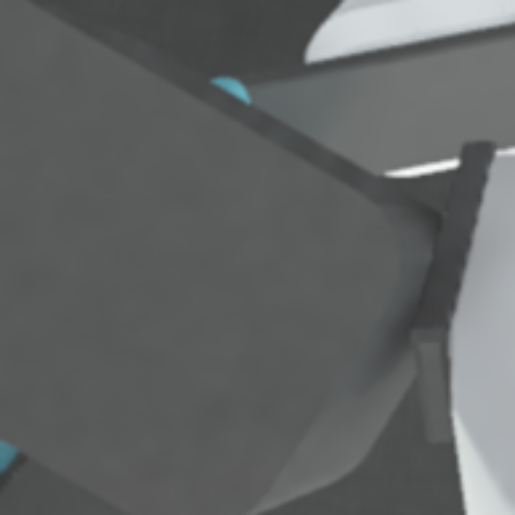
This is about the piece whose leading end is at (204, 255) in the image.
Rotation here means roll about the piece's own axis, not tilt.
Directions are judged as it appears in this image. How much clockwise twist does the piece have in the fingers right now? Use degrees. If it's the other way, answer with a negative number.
31.3
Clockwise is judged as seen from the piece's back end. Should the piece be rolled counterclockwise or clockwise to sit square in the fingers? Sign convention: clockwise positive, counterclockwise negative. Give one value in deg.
-31.3
